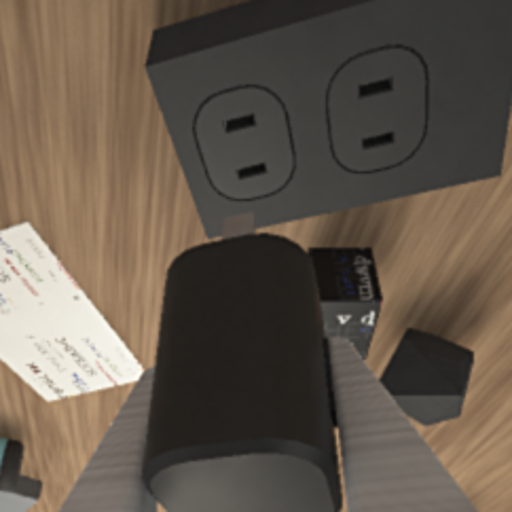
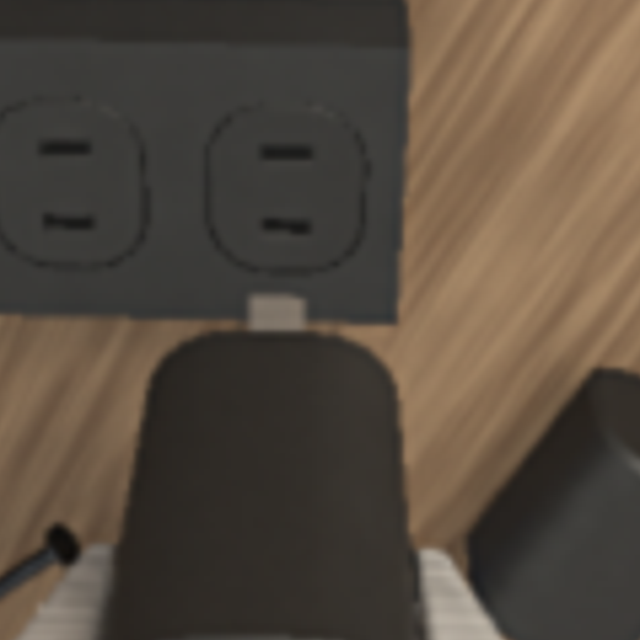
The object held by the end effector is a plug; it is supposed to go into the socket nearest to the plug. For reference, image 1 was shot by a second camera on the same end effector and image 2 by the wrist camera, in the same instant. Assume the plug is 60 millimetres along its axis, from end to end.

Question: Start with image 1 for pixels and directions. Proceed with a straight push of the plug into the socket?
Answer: Yes. It's lined up and straight, so push it straight in.

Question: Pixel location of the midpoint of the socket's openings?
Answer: (245, 148)

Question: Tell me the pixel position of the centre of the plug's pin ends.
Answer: (246, 242)

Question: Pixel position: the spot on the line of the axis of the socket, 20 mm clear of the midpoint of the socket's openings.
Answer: (246, 195)

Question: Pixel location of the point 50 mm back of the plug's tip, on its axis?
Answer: (246, 444)

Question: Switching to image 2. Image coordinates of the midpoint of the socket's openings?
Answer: (286, 191)

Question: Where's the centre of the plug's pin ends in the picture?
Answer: (277, 343)

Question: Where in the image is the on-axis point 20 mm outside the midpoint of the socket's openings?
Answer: (281, 268)

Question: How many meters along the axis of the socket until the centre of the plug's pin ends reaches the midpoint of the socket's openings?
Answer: 0.0364 m

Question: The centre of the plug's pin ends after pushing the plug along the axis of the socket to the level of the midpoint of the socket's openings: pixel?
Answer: (287, 190)

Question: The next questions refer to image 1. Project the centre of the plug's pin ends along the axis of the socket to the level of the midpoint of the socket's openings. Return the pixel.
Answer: (245, 149)

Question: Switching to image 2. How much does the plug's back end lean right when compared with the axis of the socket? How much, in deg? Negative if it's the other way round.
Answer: 1

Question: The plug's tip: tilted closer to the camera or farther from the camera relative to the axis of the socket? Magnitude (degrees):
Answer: 0 degrees
